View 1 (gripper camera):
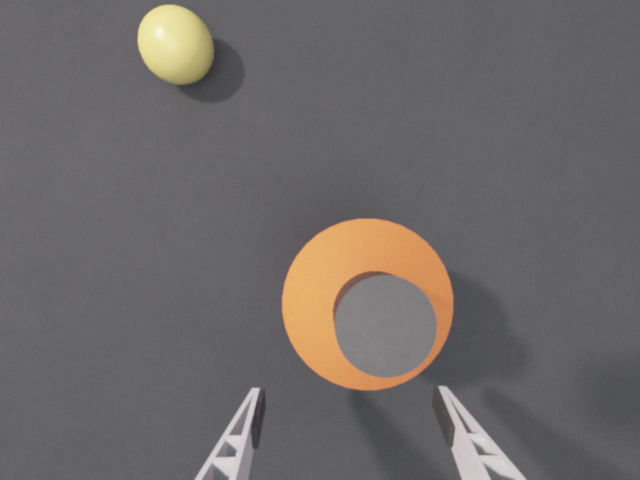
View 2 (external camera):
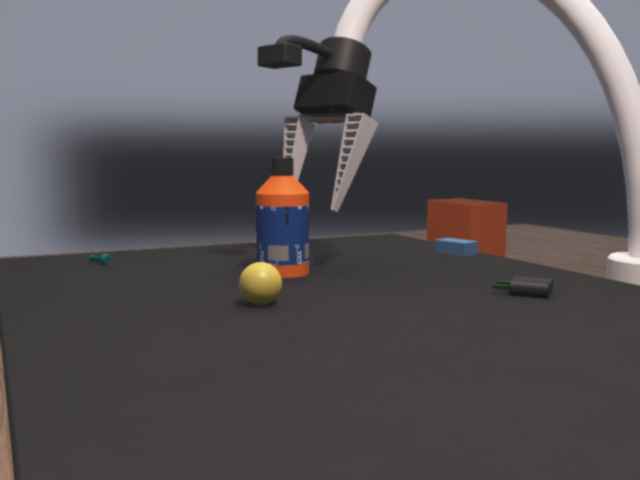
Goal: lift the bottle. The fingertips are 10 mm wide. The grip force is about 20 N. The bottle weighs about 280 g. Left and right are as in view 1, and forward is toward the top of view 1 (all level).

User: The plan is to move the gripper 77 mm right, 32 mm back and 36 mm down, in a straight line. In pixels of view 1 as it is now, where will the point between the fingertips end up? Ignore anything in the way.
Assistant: (489, 432)

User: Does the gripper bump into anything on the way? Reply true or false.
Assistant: false

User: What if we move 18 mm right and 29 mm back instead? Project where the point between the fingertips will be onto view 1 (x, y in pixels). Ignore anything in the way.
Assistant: (389, 462)

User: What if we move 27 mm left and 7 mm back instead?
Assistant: (288, 413)

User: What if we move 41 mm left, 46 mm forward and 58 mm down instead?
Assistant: (273, 282)

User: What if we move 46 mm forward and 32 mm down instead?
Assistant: (344, 285)

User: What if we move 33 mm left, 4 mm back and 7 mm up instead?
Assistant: (271, 413)

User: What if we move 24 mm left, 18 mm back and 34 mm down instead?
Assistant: (300, 405)

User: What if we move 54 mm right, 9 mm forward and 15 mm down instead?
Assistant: (459, 366)
